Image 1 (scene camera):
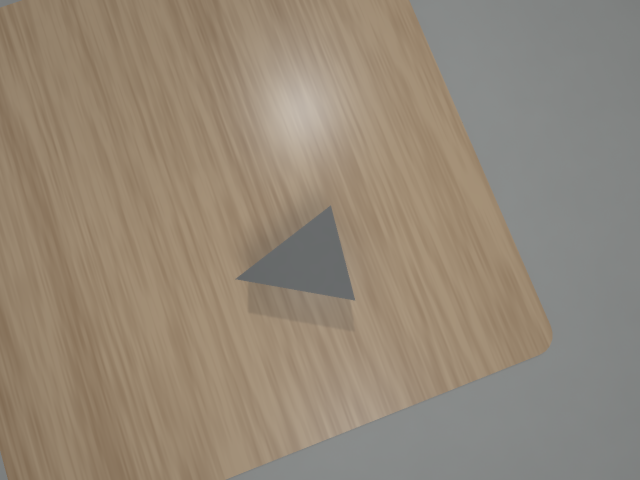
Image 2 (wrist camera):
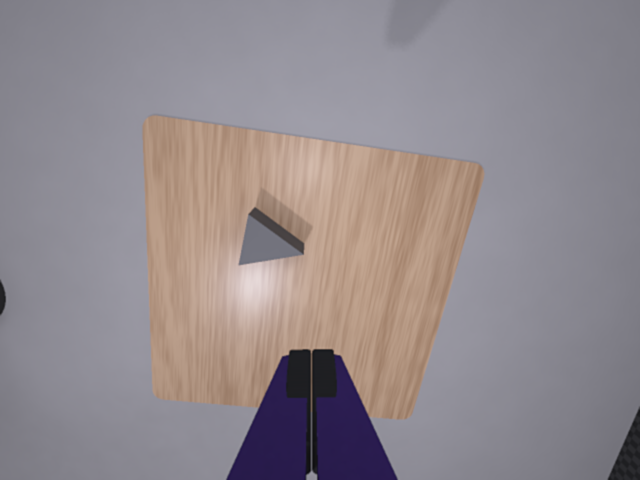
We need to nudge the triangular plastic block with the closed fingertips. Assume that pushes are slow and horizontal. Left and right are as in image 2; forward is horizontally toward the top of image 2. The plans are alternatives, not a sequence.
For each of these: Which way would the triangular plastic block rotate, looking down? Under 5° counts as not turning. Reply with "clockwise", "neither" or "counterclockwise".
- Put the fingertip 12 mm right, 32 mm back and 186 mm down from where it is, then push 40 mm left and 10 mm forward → neither
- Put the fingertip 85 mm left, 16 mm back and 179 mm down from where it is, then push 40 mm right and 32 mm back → counterclockwise
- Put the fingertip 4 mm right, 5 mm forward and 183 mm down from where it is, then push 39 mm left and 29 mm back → clockwise
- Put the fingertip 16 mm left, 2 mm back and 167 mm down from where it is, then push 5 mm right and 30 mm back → clockwise
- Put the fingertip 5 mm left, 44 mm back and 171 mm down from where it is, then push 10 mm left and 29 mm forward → counterclockwise
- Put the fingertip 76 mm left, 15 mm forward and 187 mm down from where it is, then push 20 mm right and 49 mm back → counterclockwise
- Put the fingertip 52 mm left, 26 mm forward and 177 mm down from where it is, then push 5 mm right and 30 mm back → counterclockwise
